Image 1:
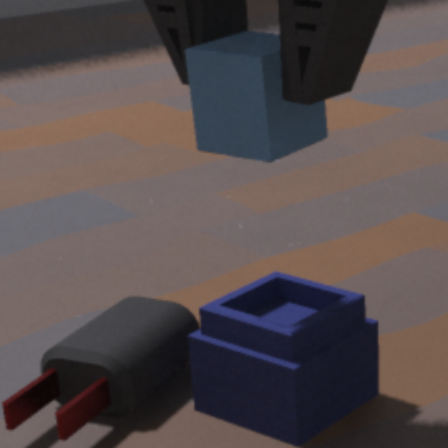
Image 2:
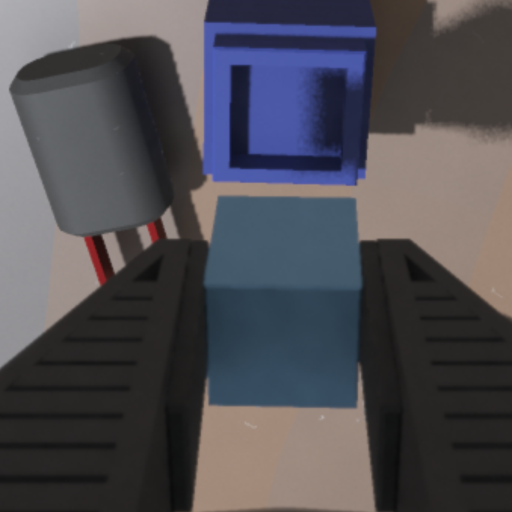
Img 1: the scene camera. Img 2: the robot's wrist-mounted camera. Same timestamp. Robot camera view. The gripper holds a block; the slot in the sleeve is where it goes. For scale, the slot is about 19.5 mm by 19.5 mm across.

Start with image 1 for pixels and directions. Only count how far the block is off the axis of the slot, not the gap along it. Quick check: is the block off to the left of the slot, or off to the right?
It's off to the left.
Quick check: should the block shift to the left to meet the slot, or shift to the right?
It should shift to the right.
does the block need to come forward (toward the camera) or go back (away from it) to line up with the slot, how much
back, 3 mm
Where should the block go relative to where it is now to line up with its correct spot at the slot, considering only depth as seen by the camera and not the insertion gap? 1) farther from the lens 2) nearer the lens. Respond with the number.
1
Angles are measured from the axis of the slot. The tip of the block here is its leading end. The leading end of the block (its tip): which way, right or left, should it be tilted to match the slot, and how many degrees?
Left, 2°
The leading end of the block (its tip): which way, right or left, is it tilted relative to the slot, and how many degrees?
Right, 2°
